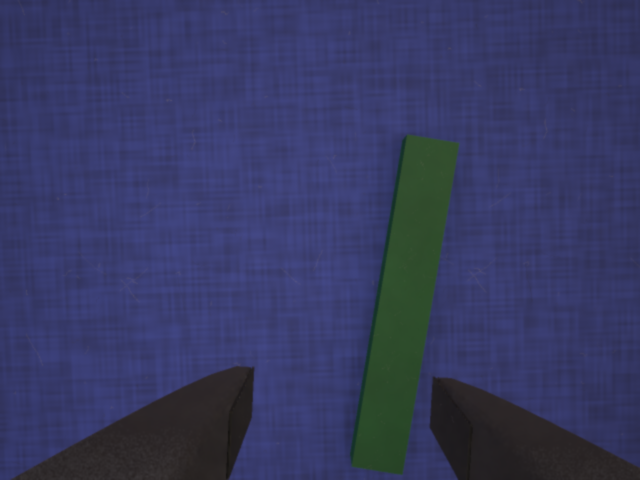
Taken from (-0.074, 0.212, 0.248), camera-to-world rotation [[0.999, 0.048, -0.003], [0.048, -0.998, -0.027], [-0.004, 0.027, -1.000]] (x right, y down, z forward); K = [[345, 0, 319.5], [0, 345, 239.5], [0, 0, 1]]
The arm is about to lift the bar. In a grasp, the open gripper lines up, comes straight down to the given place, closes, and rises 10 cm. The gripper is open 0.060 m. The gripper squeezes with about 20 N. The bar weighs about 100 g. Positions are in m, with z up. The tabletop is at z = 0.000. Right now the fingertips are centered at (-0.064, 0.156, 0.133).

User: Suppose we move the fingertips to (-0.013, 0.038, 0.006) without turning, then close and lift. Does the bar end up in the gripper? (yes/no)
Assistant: no

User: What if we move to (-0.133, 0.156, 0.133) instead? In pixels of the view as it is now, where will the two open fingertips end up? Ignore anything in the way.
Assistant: (50, 382) and (227, 391)

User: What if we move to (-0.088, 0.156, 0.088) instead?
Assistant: (221, 344) and (348, 351)

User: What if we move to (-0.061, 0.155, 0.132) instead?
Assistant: (263, 394) and (438, 403)
